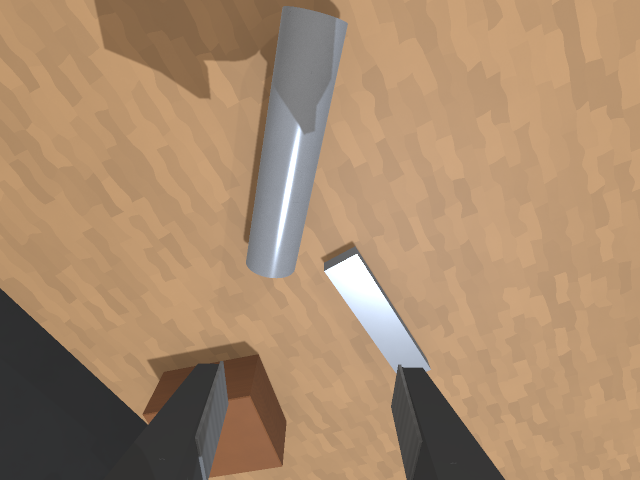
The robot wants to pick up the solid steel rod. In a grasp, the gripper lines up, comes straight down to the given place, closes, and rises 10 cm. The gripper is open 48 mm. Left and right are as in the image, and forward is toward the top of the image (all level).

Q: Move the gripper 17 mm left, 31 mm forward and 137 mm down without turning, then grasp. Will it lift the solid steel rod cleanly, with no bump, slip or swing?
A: No
